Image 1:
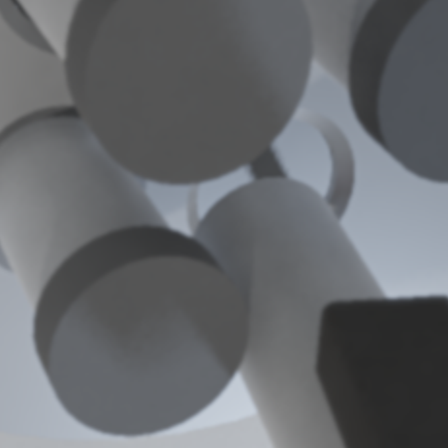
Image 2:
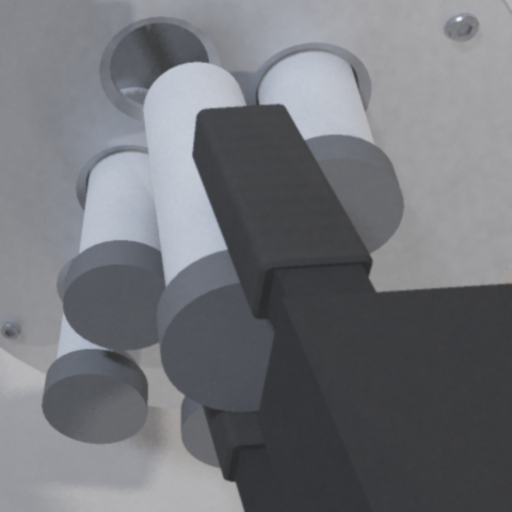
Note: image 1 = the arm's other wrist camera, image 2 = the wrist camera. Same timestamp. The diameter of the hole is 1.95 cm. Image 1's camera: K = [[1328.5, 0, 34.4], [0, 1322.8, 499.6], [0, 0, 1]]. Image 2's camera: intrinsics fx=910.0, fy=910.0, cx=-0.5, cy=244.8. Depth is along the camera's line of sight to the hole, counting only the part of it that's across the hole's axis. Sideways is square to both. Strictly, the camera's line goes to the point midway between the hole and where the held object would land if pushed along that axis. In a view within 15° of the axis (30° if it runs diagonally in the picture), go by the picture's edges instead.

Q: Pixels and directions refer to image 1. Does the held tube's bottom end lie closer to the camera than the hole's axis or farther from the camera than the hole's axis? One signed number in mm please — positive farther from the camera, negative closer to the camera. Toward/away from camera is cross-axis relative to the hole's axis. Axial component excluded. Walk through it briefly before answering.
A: Image 1: tip at (259, 239), hole at (271, 193)
Image 2: tip at (192, 105), hole at (159, 72)
Let g be the gap along the axis, d the offset away from image 1's camera, and s the offset to the right in image 1
s ≈ -4.8 mm
In image 1 it looks 3.2 mm out along the axis: 0.57 g + 0.82 d + 0.02 s = 3.2
In image 2 it looks 6.1 mm out along the axis: 0.47 g - 0.71 d + 0.52 s = 6.1
Solving: g = 11.9 mm, d = -4.2 mm
Final answer: -4.2

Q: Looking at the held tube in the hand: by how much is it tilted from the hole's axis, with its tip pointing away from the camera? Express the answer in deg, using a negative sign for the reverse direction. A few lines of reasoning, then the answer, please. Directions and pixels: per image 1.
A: If it were straight, the held tube would be seen about 36° from end-on
It's seen about 36° from end-on
Its tail end leans 36 - 36 = 0°
Final answer: 0

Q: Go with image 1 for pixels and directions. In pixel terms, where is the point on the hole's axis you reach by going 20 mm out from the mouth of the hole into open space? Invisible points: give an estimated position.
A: (334, 264)

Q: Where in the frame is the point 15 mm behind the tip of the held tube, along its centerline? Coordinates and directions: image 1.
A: (296, 307)

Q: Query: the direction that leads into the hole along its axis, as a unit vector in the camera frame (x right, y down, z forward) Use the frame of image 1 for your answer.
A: [-0.24, -0.60, 0.76]

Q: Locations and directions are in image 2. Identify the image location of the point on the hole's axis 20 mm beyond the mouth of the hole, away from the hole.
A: (157, 125)

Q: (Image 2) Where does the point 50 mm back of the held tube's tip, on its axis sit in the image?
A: (228, 264)

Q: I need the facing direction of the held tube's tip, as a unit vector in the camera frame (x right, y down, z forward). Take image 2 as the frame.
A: [0.07, -0.58, 0.81]

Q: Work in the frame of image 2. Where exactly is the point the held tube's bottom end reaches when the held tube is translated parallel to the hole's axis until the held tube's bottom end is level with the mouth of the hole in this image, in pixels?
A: (191, 74)

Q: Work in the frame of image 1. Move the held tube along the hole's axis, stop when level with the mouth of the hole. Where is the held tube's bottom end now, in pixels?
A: (225, 198)

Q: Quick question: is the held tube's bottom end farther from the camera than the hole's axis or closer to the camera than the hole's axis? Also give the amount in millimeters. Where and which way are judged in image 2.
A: Farther, 0.8 mm

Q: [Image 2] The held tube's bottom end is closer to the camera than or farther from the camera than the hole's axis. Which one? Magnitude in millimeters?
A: Farther, 0.8 mm

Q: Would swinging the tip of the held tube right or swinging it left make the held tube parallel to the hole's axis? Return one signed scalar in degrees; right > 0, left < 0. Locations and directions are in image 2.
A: 5
